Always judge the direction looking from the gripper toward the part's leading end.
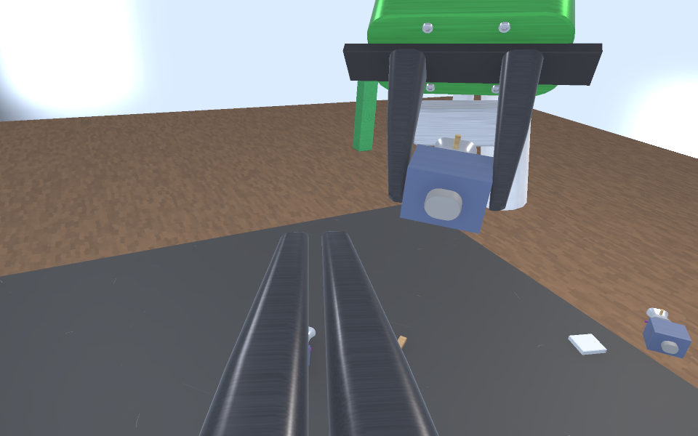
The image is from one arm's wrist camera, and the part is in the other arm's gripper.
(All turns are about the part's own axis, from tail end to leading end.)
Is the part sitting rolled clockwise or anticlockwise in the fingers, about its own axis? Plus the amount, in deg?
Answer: 7.0° anticlockwise
